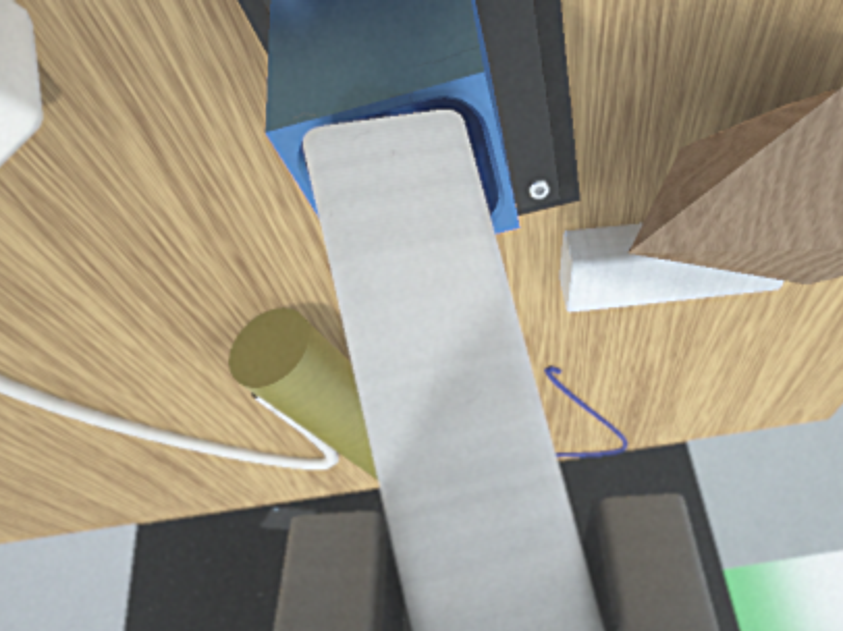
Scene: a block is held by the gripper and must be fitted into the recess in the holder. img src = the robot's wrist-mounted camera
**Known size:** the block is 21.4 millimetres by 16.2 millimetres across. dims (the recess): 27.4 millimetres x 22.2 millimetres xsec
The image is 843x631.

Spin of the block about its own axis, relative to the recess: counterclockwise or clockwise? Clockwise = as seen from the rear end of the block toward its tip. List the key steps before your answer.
Across its tip, its midline runs from (318, 173) to (460, 151)
Matched to the recess, that would run from (324, 184) to (458, 139)
So it's rolled about 13° clockwise
=> Clockwise
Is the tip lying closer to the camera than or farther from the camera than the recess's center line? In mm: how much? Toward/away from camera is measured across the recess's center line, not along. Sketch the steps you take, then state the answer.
Tip at (390, 162), recess at (407, 186)
Gap along the axis ≈ 5.2 mm
Pushed straight in, it lands at (388, 137)
Its miss has a component of 48.4 px closer to the camera
Scale that way ≈ 6.16 px/mm
Offset = 48.4 / 6.16 = 7.9 mm
=> 7.9 mm closer
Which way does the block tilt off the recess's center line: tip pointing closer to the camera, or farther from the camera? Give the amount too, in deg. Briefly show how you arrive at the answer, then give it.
If it were straight, the block would be seen about 37° from end-on
It's seen about 49° from end-on
Its rear end leans 49 - 37 = 12° farther from the camera, so its tip points closer to the camera
=> 12 degrees closer
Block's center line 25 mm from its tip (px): (430, 322)
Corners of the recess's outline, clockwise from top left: (287, 143), (473, 92), (506, 221), (357, 258)
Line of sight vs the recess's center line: 38 degrees
